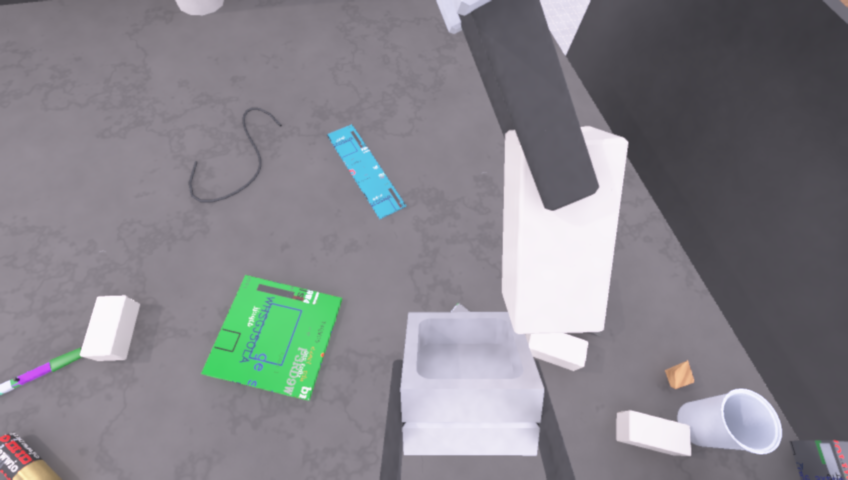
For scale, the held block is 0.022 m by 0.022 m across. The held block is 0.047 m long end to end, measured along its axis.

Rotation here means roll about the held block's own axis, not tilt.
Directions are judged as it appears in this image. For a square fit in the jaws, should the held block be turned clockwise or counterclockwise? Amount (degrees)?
0°
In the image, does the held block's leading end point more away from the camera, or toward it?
away
